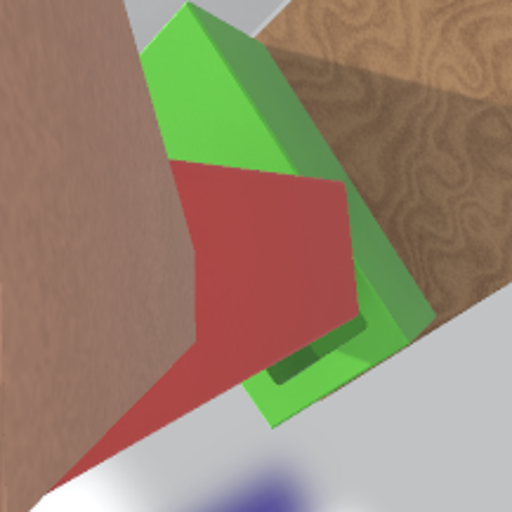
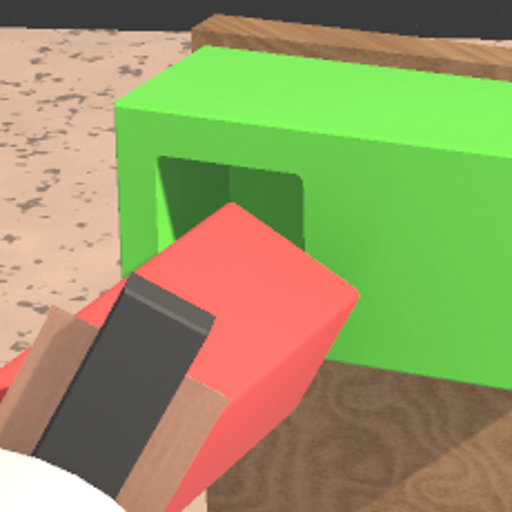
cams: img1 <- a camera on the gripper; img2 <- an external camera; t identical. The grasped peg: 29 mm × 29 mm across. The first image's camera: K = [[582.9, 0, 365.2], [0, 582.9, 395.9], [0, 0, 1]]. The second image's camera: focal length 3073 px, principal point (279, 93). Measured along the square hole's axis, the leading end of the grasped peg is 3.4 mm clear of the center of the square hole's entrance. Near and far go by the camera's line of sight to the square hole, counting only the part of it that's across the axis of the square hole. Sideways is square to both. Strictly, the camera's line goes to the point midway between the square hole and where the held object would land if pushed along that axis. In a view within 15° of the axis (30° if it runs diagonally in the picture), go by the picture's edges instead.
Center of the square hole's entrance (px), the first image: (287, 307)
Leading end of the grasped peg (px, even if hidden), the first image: (293, 256)
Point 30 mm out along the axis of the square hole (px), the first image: (224, 331)
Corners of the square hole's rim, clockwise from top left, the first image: (210, 288), (298, 217), (370, 326), (277, 387)
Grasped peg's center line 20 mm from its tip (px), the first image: (252, 264)
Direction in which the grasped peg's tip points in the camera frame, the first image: [0.28, -0.30, 0.91]
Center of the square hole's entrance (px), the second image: (230, 241)
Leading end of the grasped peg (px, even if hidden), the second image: (263, 305)
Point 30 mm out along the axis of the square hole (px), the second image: (152, 300)
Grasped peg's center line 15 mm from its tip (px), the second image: (226, 335)
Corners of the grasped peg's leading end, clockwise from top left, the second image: (234, 205), (356, 291), (292, 403), (174, 317)
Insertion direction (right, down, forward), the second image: [0.43, -0.29, 0.86]
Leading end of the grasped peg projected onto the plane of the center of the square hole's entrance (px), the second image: (272, 298)
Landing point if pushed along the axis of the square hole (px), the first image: (299, 255)
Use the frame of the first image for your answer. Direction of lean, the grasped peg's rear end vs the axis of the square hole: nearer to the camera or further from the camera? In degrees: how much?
0°
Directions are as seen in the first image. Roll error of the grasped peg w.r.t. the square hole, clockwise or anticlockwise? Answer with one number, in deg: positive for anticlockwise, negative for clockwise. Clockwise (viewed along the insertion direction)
-29
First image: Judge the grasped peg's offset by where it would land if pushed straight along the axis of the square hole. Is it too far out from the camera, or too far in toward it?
Too far in toward the camera, 6.6 mm.
